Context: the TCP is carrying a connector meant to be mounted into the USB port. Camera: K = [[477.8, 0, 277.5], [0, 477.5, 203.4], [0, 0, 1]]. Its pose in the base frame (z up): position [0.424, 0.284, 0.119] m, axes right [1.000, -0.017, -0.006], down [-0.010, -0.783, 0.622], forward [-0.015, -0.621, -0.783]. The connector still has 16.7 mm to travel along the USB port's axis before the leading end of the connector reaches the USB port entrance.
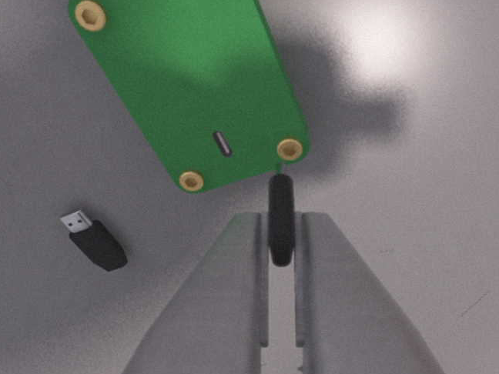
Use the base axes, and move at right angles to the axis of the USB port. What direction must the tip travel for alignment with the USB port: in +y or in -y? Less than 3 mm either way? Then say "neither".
neither
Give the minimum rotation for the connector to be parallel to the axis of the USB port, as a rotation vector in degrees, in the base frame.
[-2, -1, 0]
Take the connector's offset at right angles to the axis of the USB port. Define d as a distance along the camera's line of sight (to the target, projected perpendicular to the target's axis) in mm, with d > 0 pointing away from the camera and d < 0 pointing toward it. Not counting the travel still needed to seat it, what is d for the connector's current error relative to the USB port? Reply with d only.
-3.4
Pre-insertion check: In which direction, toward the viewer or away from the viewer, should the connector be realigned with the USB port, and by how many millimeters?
Away from the viewer, 3.4 mm
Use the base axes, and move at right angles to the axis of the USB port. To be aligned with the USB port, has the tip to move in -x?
yes
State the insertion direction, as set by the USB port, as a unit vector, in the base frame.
[0.00, 0.00, -1.00]
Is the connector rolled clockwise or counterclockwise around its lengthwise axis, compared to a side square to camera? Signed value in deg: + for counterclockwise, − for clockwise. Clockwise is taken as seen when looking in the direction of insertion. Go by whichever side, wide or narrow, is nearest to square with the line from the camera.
-1.0
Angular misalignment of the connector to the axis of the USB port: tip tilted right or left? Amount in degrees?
0.8° left
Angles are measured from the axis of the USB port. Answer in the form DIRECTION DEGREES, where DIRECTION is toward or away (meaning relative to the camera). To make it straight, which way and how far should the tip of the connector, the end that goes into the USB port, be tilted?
away 1.6
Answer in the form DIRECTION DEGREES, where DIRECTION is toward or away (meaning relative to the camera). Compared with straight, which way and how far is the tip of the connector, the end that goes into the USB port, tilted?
toward 1.6
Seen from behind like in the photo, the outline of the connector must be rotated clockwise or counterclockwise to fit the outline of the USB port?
counterclockwise
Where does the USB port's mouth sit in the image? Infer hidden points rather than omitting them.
x=222, y=144
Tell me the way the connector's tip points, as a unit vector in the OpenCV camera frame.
[-0.01, -0.64, 0.76]
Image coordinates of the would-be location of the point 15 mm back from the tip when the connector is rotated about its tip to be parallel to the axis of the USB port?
x=280, y=215
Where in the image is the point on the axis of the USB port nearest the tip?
x=216, y=180
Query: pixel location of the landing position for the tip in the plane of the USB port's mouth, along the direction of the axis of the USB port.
x=280, y=139
